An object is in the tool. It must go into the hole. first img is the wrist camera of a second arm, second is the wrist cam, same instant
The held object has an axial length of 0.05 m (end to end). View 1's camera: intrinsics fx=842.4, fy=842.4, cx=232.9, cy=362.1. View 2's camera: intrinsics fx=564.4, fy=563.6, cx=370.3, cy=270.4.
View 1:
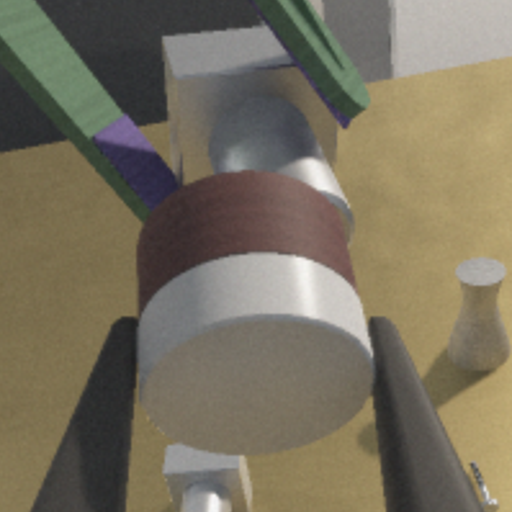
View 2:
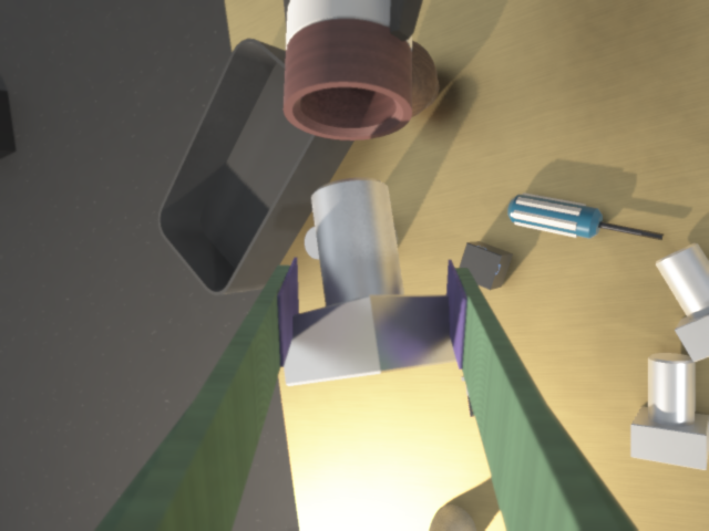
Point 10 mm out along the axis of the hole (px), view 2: (347, 152)
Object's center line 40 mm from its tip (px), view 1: (252, 125)
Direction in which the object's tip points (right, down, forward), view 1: [0.19, 0.71, -0.68]
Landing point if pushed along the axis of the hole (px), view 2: (350, 141)
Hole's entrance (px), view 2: (348, 114)
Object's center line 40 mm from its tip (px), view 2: (369, 335)
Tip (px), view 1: (298, 242)
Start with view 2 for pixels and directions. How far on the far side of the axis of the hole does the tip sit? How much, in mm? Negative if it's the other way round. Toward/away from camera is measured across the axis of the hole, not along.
16.9
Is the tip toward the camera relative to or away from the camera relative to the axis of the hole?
Away
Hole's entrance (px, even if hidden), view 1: (241, 252)
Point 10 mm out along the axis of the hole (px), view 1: (235, 208)
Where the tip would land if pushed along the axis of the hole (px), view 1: (309, 302)
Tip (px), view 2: (349, 189)
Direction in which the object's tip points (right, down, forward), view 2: [-0.14, -0.98, 0.17]
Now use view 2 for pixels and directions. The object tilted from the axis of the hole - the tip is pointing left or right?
Left
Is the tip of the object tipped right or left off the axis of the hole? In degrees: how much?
Left, 9°
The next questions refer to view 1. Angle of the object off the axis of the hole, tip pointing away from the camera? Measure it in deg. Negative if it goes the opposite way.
-5
